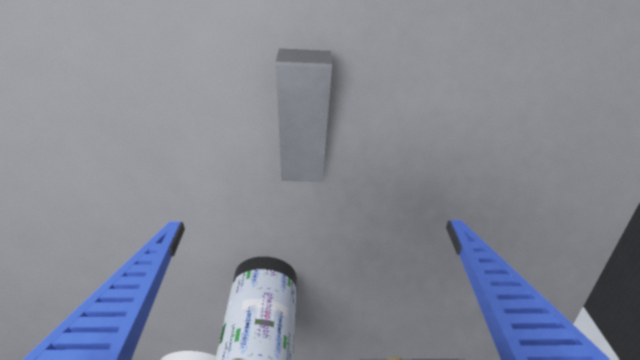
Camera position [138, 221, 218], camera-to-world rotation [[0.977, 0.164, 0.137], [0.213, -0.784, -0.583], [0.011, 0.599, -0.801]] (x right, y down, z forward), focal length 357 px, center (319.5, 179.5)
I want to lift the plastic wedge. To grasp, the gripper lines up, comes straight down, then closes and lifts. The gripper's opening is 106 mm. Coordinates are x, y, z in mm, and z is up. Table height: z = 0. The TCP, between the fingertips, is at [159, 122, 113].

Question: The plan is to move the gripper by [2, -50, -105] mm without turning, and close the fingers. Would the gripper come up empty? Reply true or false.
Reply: true

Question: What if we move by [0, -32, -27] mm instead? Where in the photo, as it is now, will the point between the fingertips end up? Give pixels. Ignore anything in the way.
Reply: [303, 232]

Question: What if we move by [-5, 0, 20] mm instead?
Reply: [302, 261]

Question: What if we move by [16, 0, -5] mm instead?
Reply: [353, 222]

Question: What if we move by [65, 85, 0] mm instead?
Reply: [593, 50]

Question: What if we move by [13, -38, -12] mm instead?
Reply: [325, 265]

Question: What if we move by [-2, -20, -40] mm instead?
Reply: [303, 197]

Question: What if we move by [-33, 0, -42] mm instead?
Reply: [248, 153]

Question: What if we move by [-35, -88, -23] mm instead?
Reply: [225, 295]
